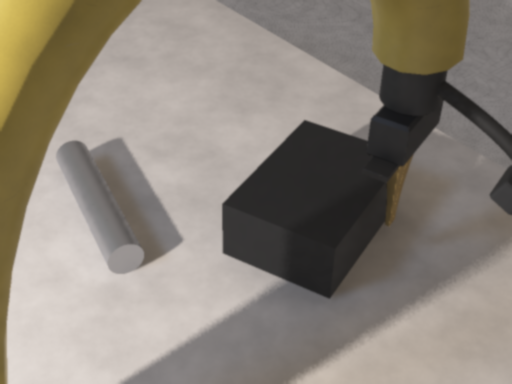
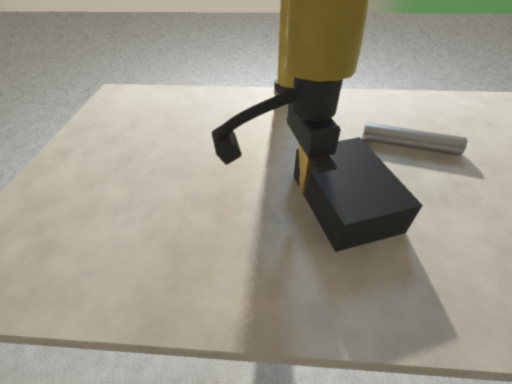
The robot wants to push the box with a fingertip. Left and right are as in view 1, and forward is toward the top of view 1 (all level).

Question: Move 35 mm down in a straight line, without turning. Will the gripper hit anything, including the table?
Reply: No
